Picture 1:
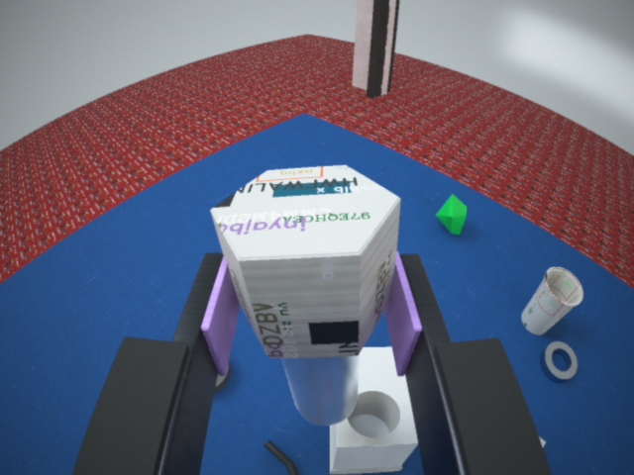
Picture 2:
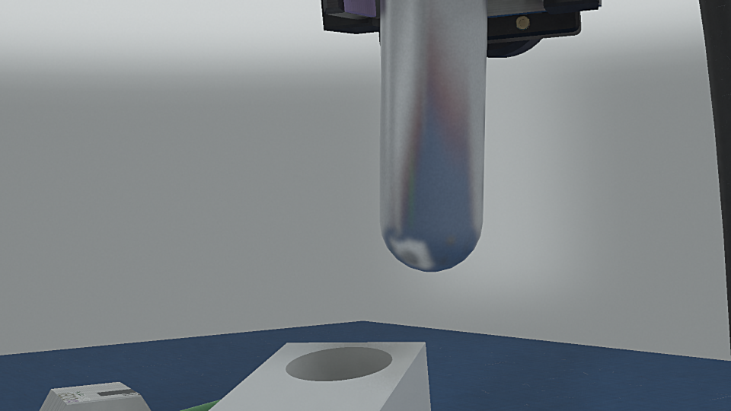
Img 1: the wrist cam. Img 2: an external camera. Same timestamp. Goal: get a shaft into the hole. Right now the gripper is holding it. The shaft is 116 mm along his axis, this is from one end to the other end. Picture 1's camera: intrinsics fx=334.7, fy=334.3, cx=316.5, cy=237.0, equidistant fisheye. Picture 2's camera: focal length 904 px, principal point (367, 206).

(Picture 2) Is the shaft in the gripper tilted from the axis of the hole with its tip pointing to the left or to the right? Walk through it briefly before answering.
Tip at (430, 270)
50 mm back along its center line: (432, 96)
If it were straight, that would be at (416, 97)
The difference has a component of 15.9 px to the right
At about 3.54 px/mm, that's 15.9 / 3.54 = 4.5 mm
Its tail end leans asin(4.5 / 50) = 5° that way, so its tip points to the left
Final answer: Left
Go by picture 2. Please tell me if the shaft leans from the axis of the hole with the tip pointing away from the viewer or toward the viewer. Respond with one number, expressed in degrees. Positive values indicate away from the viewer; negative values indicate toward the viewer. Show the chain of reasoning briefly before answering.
If it were straight, the shaft would be seen about 78° from end-on
It's seen about 78° from end-on
Its tail end leans 78 - 78 = 0°
Final answer: 0
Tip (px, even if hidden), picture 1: (327, 407)
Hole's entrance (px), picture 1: (373, 413)
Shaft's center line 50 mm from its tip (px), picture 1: (320, 354)
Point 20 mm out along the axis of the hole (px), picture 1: (379, 398)
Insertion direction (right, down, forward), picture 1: [-0.01, 0.82, 0.57]
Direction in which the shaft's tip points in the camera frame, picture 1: [0.07, 0.80, 0.59]
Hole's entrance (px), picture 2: (339, 363)
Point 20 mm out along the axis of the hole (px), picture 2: (332, 297)
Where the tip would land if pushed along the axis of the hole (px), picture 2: (437, 354)
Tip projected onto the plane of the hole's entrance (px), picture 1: (325, 426)
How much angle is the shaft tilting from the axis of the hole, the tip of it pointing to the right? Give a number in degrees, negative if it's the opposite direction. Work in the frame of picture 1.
5
